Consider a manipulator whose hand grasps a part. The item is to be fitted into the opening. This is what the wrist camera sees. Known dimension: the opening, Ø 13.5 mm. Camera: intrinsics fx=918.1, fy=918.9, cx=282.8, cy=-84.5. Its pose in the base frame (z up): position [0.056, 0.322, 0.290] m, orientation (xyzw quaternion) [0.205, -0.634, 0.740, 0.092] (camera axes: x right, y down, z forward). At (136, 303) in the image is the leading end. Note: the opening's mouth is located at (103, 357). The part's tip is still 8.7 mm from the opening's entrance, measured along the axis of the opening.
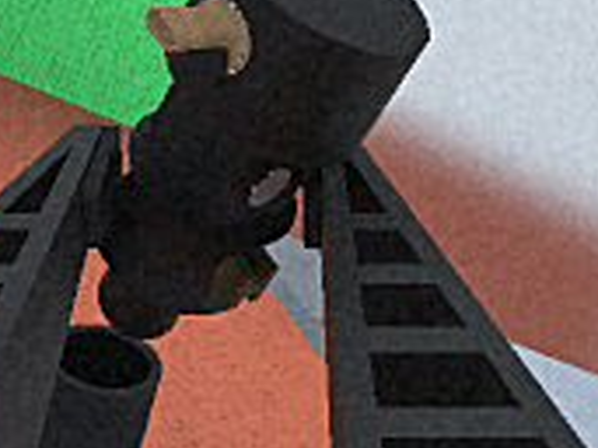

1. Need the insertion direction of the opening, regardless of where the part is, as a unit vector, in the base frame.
[-0.13, -0.19, -0.97]
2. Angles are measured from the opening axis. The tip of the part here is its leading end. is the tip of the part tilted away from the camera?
yes
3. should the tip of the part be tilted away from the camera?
no
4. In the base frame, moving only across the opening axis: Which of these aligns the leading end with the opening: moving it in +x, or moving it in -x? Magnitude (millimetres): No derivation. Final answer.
2 mm +x
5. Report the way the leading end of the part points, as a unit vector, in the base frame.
[0.15, -0.44, -0.89]
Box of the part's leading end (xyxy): [97, 269, 173, 340]
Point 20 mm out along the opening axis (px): (141, 221)
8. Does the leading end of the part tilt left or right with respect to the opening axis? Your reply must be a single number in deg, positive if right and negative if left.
-11.7
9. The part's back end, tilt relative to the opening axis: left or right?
Right
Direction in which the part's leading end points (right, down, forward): [-0.45, 0.82, 0.36]
